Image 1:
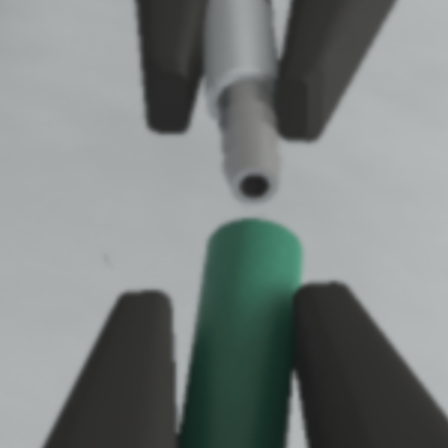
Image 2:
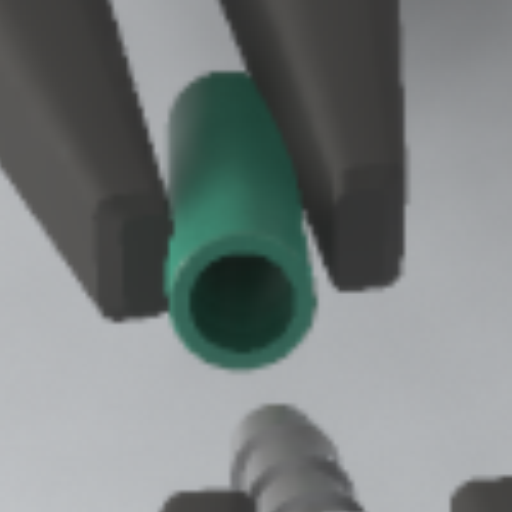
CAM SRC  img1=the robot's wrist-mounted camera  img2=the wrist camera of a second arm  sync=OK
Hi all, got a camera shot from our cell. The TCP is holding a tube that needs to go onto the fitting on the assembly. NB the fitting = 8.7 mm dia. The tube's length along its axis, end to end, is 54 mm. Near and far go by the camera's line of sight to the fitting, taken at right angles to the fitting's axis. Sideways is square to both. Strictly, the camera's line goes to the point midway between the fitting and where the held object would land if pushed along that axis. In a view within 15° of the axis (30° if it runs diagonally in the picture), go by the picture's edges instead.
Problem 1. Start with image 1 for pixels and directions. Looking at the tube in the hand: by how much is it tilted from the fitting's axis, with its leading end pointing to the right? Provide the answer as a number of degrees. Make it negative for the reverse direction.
9.4
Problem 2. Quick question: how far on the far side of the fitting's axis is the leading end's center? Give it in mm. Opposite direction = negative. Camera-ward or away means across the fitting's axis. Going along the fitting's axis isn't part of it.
-4
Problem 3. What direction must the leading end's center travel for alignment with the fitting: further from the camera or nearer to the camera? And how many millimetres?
4 mm further
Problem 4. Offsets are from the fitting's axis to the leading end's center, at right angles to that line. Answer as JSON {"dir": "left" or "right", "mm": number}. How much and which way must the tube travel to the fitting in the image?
{"dir": "right", "mm": 1}
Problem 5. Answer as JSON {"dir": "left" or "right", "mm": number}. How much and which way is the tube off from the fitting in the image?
{"dir": "left", "mm": 1}
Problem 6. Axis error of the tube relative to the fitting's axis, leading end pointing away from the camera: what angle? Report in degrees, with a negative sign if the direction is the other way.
-5.8
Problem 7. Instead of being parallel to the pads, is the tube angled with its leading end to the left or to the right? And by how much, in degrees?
8.9° right
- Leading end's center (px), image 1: (255, 250)
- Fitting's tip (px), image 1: (254, 186)
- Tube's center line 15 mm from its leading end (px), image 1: (244, 340)
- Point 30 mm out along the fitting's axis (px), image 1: (270, 334)
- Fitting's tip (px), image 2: (272, 441)
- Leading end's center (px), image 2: (242, 303)
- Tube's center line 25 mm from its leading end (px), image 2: (234, 212)
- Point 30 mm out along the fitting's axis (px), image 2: (206, 280)
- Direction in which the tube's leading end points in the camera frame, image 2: [0.03, 0.40, -0.92]
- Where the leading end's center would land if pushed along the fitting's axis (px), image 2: (285, 401)
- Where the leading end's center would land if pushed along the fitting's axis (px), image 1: (246, 167)
